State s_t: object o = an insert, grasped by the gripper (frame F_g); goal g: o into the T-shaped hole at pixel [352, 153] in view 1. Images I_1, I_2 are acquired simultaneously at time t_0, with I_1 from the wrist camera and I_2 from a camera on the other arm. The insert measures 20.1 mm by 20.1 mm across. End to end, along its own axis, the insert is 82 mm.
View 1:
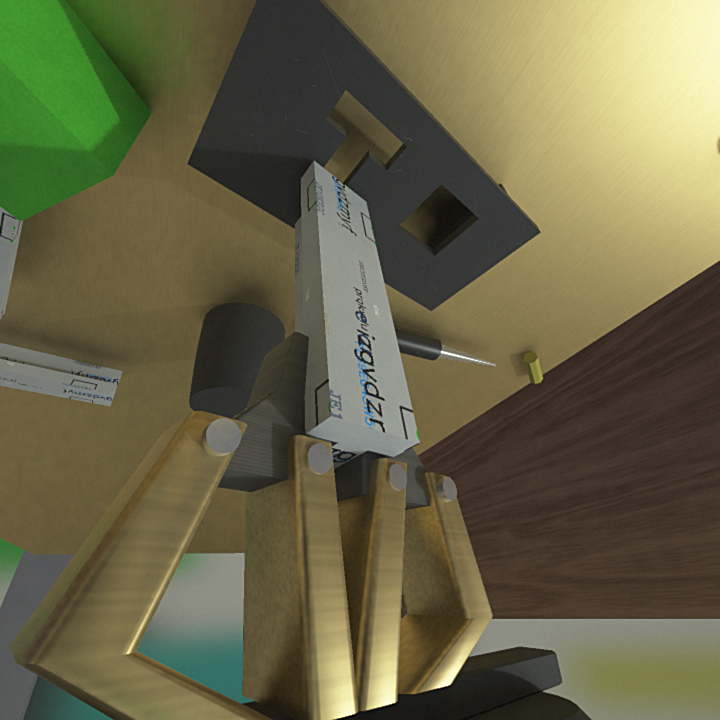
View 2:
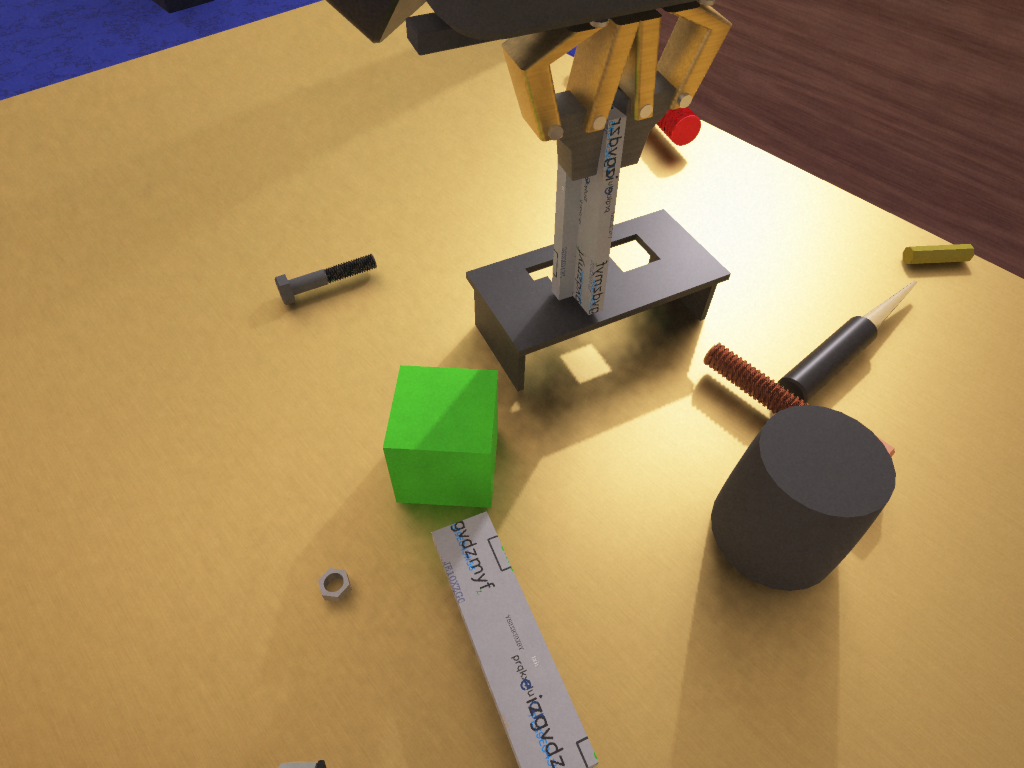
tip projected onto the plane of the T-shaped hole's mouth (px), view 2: [583, 301]
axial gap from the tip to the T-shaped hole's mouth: 1.8 mm
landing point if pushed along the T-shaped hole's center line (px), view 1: [321, 203]
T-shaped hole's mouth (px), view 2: [558, 276]
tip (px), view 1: [321, 207]
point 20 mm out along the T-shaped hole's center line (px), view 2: [562, 240]
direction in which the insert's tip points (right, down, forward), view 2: [0.01, 0.68, 0.73]
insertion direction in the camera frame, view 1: [-0.05, -0.83, 0.56]

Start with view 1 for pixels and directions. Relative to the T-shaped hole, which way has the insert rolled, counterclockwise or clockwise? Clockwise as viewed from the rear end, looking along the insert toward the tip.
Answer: clockwise

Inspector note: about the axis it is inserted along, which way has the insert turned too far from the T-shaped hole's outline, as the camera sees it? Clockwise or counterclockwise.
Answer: clockwise
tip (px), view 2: [583, 298]

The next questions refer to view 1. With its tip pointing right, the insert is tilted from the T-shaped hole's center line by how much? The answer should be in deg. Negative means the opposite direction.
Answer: -3
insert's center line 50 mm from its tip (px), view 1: [330, 322]

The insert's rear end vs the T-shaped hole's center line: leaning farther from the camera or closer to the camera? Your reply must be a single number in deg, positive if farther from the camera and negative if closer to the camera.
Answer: -3

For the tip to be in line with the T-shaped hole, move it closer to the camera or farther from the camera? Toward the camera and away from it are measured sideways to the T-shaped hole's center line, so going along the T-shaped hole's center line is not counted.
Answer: closer

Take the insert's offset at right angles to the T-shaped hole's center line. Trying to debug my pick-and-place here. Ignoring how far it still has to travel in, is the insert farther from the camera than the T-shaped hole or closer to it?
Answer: Farther
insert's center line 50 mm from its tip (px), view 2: [593, 192]
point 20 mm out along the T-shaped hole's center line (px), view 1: [356, 193]

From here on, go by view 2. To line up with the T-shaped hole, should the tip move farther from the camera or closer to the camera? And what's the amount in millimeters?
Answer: farther, 14.0 mm

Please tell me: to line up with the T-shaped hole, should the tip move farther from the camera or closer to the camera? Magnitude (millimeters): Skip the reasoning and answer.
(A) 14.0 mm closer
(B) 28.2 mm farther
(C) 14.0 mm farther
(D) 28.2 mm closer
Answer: C

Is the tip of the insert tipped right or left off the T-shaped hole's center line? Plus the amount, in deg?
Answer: right, 2°

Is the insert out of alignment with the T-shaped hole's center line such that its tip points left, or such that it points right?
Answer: right
